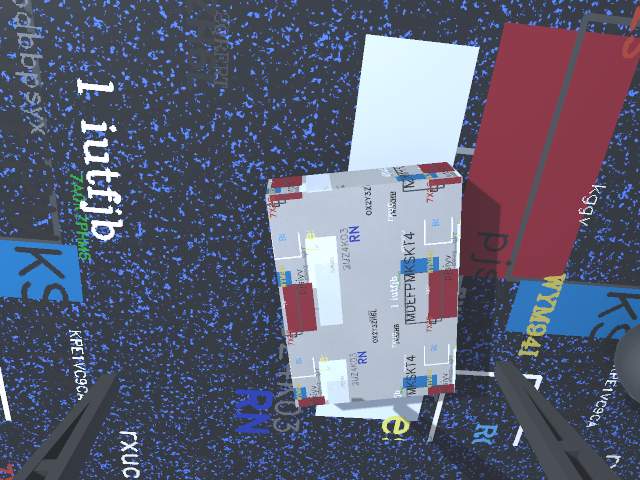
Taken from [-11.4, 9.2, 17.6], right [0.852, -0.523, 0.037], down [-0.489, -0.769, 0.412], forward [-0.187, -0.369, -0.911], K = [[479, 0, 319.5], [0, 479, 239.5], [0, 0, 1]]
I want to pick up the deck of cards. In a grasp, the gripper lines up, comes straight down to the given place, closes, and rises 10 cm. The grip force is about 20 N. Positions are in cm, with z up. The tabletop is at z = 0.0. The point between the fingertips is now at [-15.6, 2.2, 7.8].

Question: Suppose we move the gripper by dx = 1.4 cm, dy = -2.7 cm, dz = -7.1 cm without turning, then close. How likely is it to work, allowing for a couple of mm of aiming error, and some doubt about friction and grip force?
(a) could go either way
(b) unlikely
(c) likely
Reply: c

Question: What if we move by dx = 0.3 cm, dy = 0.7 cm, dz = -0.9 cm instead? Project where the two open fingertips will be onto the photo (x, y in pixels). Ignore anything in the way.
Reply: [121, 332] and [483, 322]

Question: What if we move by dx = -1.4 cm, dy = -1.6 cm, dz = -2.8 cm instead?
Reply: [149, 373] and [443, 364]

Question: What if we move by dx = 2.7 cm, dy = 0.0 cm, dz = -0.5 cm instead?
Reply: [208, 319] and [583, 309]
